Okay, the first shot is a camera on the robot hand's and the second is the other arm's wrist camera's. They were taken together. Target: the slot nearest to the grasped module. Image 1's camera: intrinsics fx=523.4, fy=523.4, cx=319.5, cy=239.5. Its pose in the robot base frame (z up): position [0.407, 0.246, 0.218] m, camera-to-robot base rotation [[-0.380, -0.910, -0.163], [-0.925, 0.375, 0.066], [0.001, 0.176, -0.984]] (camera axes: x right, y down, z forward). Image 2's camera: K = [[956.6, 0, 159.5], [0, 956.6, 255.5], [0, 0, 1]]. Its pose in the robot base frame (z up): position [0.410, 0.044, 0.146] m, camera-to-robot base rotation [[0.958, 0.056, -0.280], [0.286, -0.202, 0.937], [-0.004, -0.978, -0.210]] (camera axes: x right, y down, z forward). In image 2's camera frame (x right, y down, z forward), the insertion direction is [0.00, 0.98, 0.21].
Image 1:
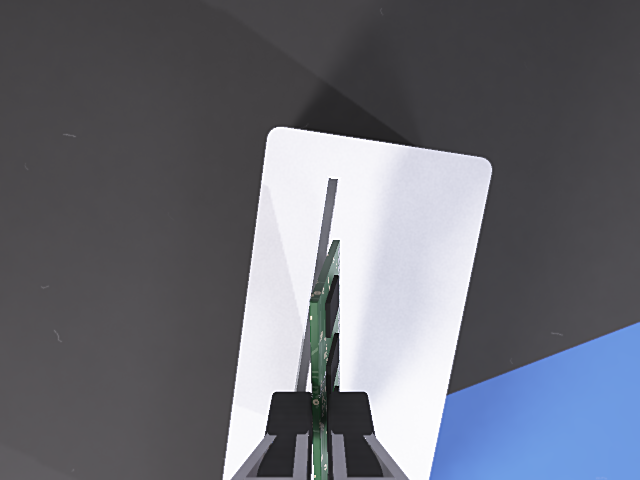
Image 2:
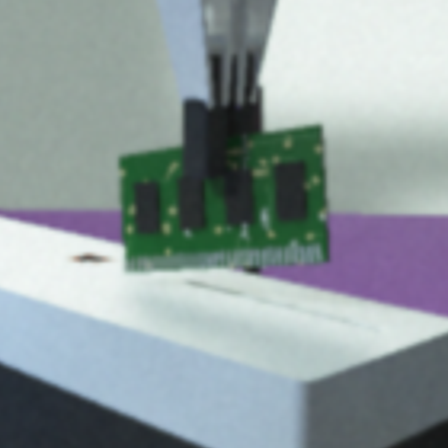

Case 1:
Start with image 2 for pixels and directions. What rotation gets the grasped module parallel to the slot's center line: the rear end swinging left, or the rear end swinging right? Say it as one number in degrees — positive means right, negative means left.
3.7
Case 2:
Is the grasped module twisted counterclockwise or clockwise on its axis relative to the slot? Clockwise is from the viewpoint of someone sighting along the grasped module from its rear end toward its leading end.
Counterclockwise
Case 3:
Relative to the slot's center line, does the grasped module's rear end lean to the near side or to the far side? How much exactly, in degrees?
13.5 deg to the far side
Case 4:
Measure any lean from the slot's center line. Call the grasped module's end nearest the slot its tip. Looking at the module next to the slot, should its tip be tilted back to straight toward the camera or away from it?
Its tip should be tilted back away from the camera.
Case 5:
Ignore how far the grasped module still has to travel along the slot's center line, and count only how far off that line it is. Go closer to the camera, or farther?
Closer.
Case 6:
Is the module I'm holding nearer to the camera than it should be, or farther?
It's farther than it should be.
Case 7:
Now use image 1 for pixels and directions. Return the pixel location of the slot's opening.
(315, 295)
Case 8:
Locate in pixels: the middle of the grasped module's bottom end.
(336, 351)
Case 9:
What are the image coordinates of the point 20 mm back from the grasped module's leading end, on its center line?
(324, 403)
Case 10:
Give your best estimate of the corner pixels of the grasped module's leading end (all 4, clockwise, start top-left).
(333, 243), (339, 243), (340, 444), (334, 444)
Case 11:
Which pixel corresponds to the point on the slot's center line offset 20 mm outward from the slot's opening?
(315, 320)
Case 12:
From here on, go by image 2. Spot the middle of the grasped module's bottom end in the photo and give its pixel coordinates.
(219, 268)
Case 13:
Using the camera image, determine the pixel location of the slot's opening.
(274, 302)
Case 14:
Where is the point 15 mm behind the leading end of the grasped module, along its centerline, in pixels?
(216, 206)
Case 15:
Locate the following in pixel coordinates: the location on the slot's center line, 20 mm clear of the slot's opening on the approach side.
(275, 219)
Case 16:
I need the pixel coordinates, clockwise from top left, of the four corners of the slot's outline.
(182, 282), (189, 280), (384, 328), (377, 330)
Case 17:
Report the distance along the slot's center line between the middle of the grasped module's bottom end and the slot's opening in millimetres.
7.5 mm
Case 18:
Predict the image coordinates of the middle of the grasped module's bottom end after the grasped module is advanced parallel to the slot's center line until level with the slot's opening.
(218, 299)
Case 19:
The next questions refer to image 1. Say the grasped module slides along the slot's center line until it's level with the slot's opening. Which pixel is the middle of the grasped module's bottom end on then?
(335, 340)
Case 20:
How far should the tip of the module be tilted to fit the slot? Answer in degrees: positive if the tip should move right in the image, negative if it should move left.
-9.5°
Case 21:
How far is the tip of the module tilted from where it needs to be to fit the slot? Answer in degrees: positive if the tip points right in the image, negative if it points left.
+9.5°
